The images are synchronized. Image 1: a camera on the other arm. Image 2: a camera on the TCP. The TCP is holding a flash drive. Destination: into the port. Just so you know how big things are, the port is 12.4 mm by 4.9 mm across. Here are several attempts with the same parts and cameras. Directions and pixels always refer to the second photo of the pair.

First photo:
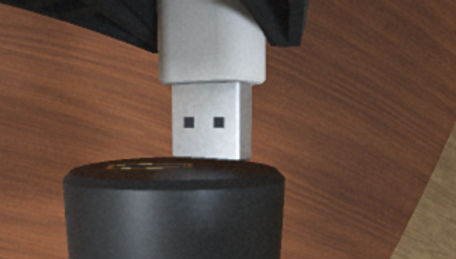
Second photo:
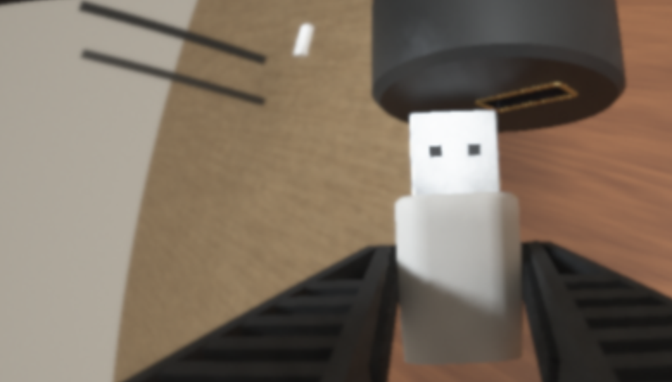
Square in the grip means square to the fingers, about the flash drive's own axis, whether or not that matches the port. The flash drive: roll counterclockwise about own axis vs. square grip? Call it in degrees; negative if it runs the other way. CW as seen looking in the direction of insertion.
0

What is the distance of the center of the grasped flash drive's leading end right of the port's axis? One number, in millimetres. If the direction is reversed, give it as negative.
-10

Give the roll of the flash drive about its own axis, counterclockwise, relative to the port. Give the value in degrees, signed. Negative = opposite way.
-36

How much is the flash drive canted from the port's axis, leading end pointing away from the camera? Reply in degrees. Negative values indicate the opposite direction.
-1
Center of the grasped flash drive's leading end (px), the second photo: [453, 115]

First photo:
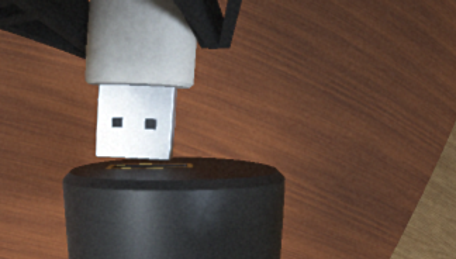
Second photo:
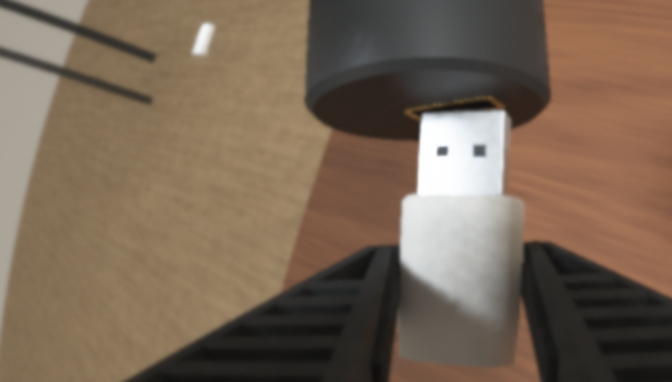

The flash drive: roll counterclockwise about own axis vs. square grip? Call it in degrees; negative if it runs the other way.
+17

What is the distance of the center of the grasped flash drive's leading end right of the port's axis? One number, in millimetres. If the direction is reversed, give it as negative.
+2

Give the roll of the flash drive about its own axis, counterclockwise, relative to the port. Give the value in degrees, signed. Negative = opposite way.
-7

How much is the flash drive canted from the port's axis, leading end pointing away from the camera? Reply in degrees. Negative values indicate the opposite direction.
-3
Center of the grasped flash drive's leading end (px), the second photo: [466, 115]

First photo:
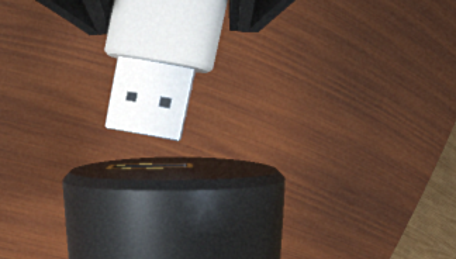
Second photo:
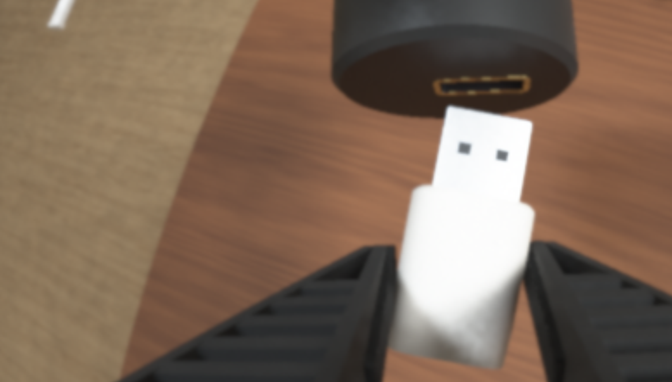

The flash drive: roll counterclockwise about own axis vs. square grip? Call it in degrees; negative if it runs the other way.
-1

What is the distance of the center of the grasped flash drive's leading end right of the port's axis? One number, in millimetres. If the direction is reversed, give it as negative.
+1

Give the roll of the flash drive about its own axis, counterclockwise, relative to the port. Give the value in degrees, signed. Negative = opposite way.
-6

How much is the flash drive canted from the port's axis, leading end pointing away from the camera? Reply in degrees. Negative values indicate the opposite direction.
0
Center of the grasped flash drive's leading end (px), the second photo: [489, 117]

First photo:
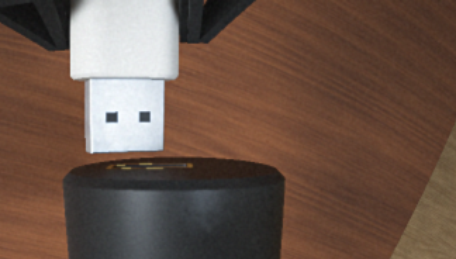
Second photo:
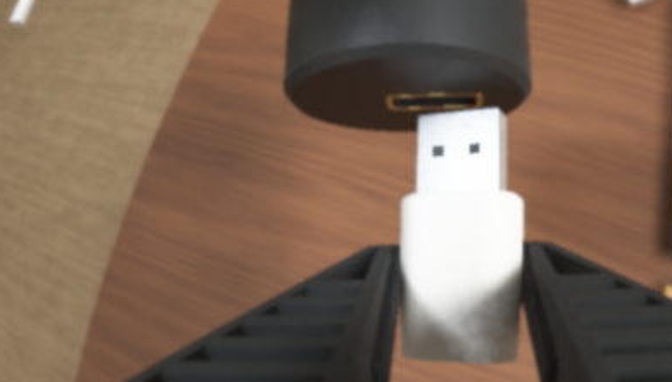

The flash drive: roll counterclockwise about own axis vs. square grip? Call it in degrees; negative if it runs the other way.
+20

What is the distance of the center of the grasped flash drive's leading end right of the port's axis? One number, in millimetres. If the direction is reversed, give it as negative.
+4

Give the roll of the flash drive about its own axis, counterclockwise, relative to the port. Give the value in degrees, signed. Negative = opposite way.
+20

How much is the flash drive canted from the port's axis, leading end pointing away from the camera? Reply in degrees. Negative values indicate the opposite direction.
0
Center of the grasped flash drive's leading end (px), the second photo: [462, 115]

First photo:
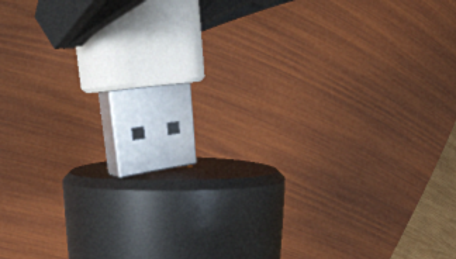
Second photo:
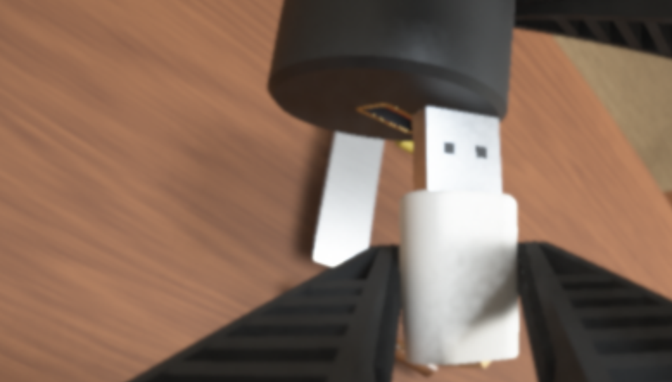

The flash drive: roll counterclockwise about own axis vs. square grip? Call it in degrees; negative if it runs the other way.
-31

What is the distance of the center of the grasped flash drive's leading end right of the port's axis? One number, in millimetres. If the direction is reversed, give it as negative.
+9

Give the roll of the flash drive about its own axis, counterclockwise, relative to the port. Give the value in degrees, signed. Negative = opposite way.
+27

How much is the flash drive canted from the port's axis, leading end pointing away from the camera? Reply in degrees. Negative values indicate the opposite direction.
0
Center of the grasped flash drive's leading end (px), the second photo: [455, 115]

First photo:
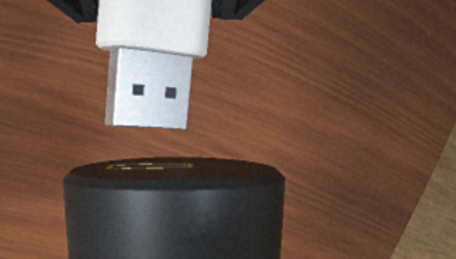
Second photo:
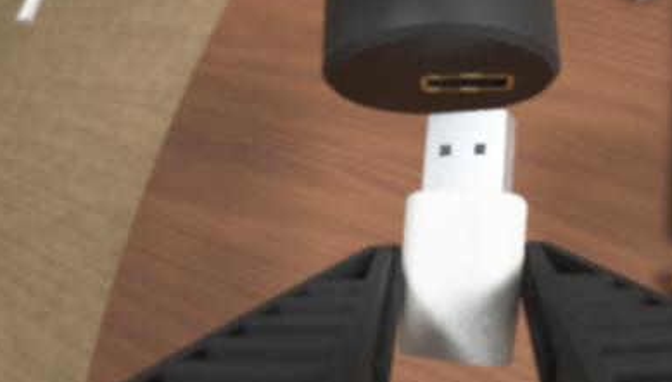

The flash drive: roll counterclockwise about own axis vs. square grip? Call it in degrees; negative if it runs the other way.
+26

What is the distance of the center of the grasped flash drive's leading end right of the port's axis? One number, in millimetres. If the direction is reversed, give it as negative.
0

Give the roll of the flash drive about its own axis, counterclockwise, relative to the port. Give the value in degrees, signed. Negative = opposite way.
+26

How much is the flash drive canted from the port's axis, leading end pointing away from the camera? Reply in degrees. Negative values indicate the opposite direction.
0
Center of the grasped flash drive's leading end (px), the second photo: [471, 115]
